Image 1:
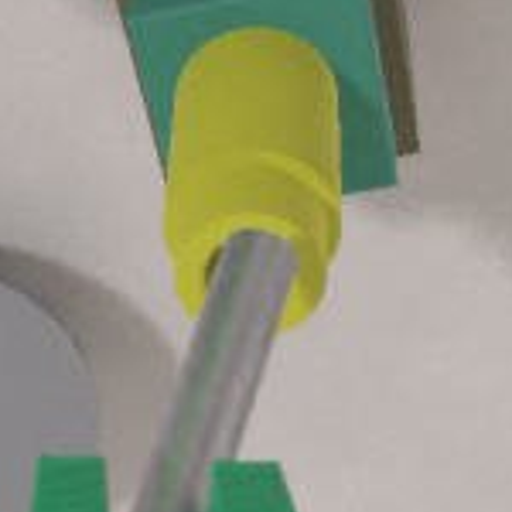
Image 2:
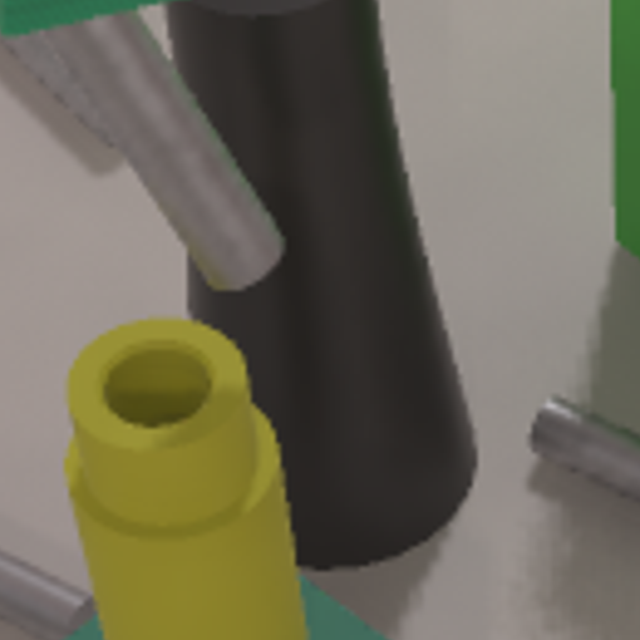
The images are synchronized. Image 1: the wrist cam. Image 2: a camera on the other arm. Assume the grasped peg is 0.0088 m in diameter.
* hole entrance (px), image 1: (249, 278)
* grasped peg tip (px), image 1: (261, 254)
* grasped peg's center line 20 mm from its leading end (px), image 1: (214, 394)
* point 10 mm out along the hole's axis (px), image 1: (248, 326)
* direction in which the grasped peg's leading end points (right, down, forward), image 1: [0.31, -0.81, 0.49]
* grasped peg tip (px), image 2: (244, 258)
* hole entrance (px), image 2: (156, 382)
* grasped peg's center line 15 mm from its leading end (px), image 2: (171, 146)
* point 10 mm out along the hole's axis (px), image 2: (141, 310)
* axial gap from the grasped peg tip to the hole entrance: 11.7 mm
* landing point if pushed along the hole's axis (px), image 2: (258, 344)
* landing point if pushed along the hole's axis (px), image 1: (262, 198)
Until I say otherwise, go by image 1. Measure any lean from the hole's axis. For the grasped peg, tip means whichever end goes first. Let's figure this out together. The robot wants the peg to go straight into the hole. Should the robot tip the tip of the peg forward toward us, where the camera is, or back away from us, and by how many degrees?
Back away from us, 17 degrees.
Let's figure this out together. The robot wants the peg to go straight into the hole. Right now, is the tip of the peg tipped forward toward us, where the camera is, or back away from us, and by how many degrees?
Forward toward us, 17 degrees.
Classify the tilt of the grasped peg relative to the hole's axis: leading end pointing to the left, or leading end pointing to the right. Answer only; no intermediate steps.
right
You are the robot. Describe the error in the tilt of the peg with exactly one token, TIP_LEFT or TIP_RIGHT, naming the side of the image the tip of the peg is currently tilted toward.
TIP_RIGHT
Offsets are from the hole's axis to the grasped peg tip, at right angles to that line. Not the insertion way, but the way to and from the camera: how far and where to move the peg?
11.5 mm farther from the camera
